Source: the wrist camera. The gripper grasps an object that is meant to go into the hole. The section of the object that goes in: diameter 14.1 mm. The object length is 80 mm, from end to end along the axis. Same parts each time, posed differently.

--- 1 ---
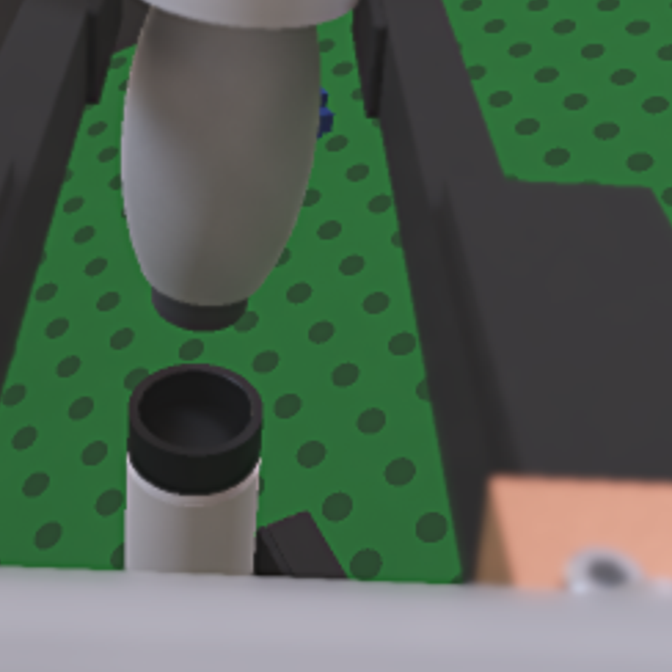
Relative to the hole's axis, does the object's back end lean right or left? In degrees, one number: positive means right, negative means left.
4
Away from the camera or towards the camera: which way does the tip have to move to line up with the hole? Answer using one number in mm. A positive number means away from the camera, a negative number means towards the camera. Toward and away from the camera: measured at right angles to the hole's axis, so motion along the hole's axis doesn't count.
-7.7
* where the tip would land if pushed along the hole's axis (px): (196, 371)

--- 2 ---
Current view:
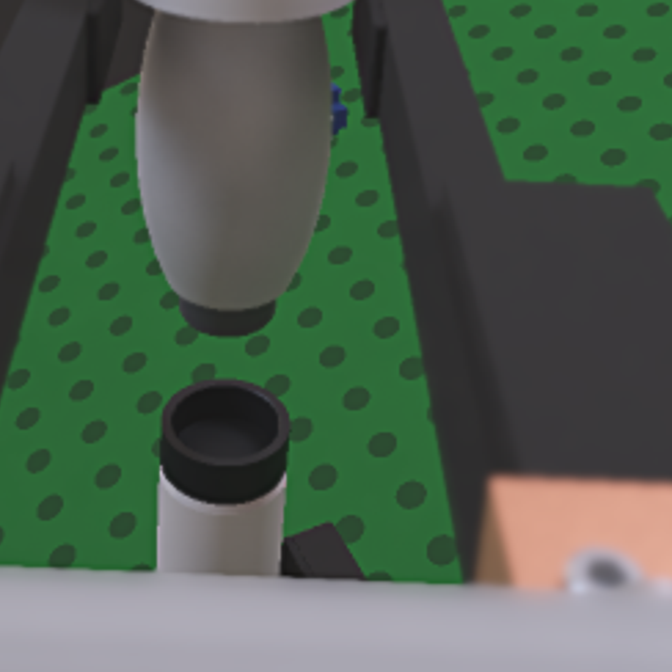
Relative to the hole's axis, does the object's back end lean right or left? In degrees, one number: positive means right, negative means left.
-1
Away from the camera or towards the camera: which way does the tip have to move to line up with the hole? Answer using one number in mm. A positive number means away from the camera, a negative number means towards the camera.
0.1
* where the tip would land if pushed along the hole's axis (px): (221, 420)

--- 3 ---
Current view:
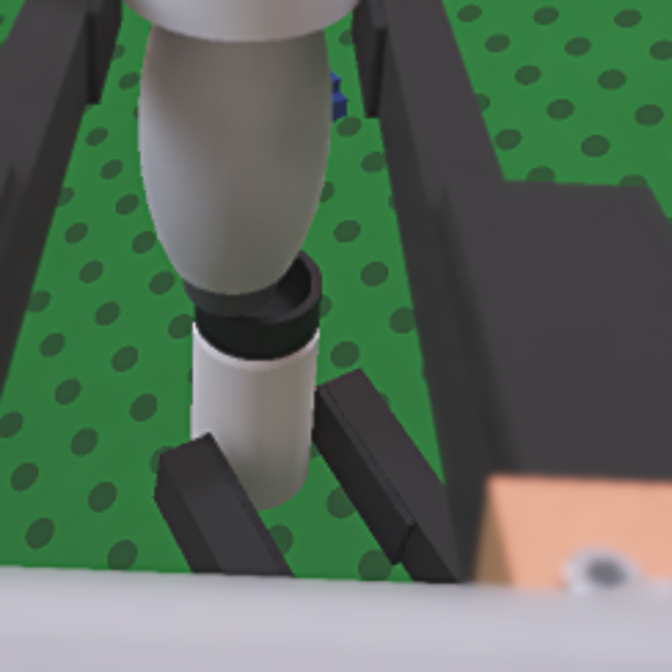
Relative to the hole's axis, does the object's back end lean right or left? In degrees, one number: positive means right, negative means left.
0
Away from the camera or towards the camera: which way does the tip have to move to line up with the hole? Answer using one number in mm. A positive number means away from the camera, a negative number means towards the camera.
2.2
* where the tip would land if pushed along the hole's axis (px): (230, 287)

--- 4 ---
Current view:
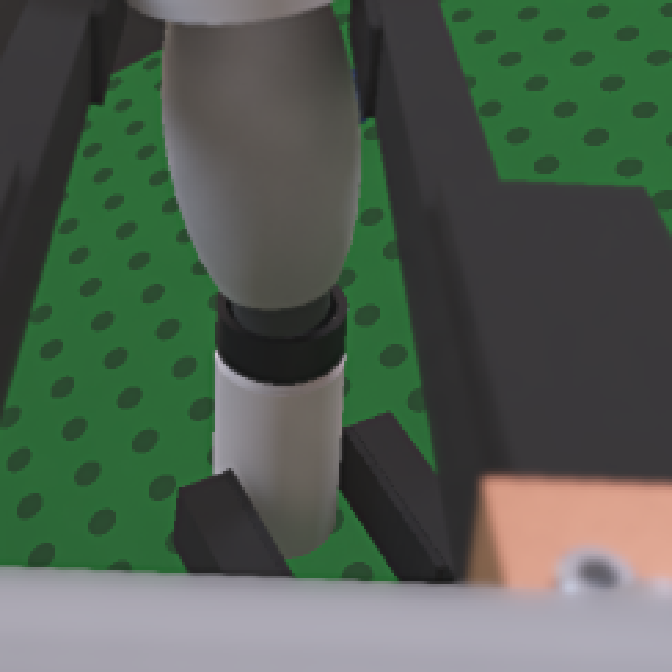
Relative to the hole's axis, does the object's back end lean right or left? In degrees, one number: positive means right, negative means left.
-7
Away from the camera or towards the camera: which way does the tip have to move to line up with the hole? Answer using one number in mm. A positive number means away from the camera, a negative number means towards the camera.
2.8
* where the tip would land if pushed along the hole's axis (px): (282, 314)

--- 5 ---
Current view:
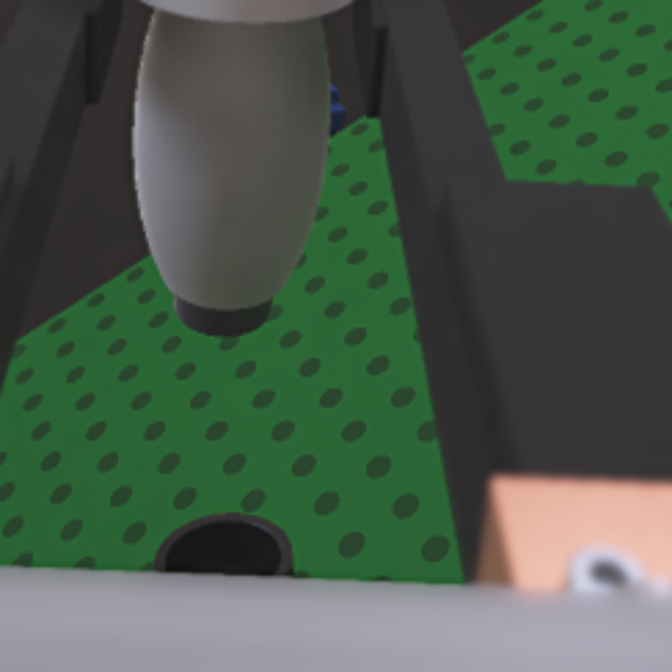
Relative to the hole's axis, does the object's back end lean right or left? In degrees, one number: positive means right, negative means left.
7
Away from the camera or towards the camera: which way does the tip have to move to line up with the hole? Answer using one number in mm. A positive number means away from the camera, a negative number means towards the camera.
-14.0
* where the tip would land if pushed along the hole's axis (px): (238, 492)

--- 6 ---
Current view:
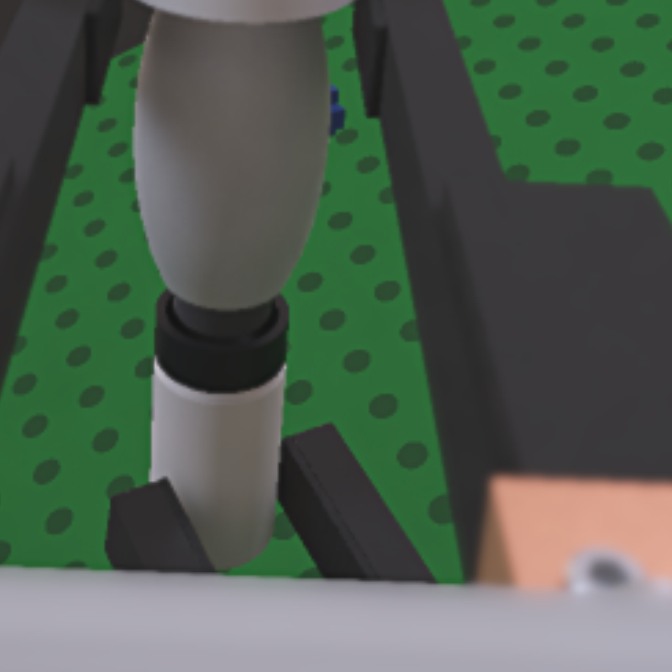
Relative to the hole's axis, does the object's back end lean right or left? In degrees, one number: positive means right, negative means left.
0
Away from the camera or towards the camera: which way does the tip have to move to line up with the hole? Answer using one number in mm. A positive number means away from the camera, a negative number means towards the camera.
0.0
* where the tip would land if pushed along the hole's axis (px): (222, 309)

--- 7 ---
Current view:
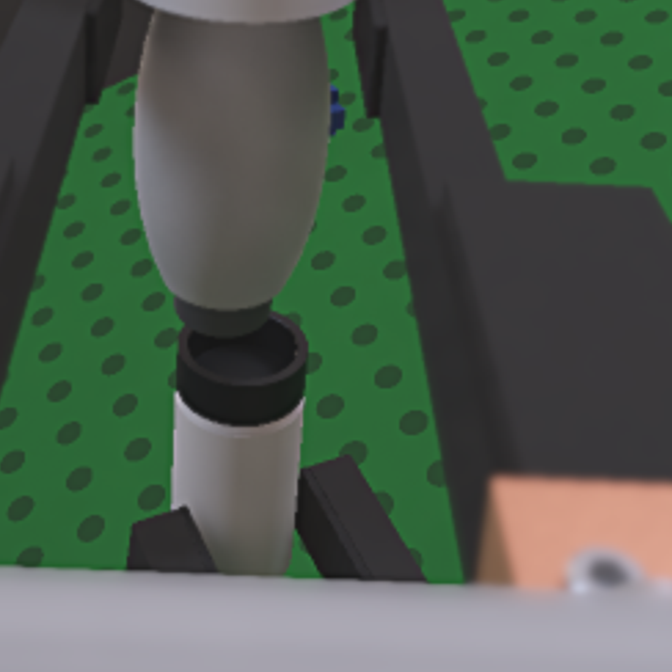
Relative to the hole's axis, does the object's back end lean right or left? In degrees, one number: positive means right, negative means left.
0
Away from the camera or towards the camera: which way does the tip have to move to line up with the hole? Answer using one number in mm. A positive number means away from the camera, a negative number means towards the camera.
2.0
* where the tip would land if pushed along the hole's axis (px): (220, 350)

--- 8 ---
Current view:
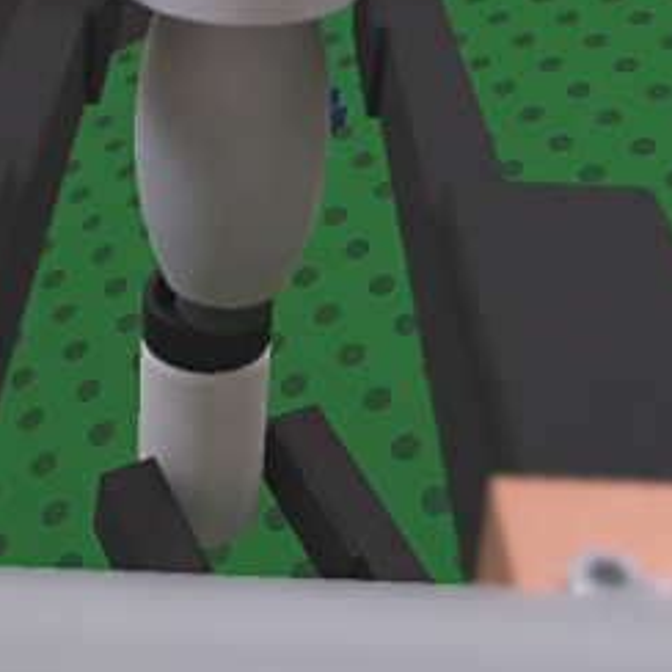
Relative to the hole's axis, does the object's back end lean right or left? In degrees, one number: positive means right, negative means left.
0
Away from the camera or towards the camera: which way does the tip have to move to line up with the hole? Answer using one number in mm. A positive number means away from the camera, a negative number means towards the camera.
3.7
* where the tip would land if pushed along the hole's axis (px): (224, 307)
